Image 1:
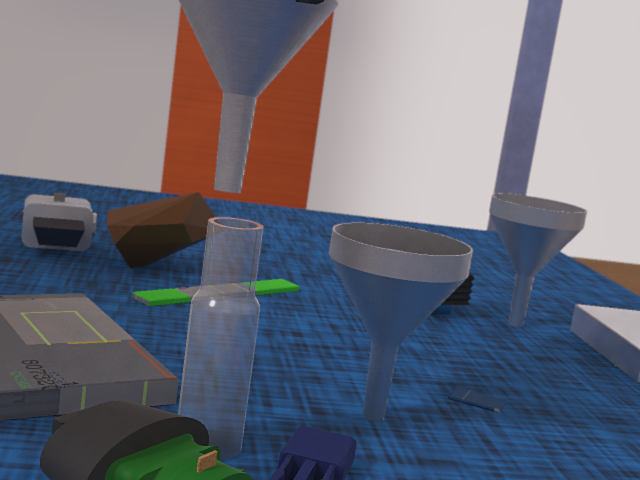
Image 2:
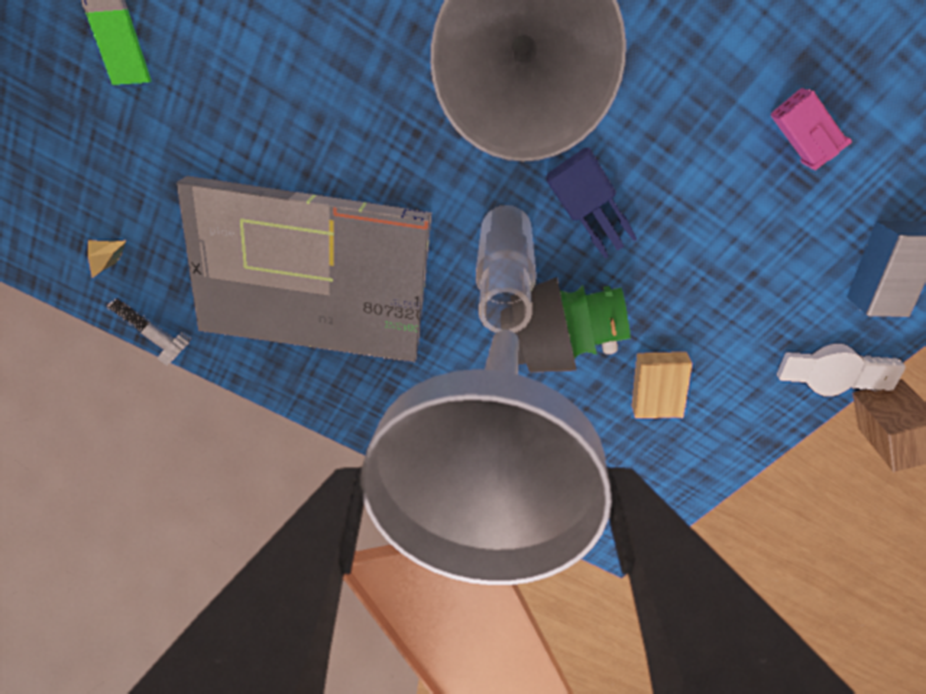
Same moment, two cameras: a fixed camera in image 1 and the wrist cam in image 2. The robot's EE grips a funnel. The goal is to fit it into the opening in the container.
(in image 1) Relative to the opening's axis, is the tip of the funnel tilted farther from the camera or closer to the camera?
closer

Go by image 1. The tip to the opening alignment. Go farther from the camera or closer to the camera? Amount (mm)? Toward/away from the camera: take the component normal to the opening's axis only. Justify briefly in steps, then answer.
Image 1: tip at (227, 191), opening at (236, 223)
Image 2: tip at (505, 341), opening at (505, 311)
Let g be the gap along the axis, d the offset away from image 1's camera, and s the offset to the right in image 1
s ≈ -4.2 mm
In image 1 it looks 10.2 mm out along the axis: 0.98 g + 0.19 d = 10.2
In image 2 it looks 0.3 mm across the axis (right is positive): -0.8 d + 0.6 s = 0.3
Solving: g = 11.1 mm, d = -3.5 mm
=> 3.5 mm farther

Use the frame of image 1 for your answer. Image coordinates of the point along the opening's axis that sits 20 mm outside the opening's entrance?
(243, 164)

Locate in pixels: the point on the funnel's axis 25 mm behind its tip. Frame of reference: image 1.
(237, 115)

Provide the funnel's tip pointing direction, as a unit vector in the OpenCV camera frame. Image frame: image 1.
[-0.14, 0.98, 0.11]

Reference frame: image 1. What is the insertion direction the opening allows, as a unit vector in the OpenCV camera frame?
[-0.14, 0.97, 0.20]

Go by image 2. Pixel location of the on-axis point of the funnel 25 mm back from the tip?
(499, 380)

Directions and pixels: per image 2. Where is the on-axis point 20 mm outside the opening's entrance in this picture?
(504, 341)

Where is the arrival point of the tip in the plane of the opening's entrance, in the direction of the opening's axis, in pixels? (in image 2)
(505, 324)

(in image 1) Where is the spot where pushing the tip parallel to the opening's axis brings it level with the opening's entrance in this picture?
(223, 223)
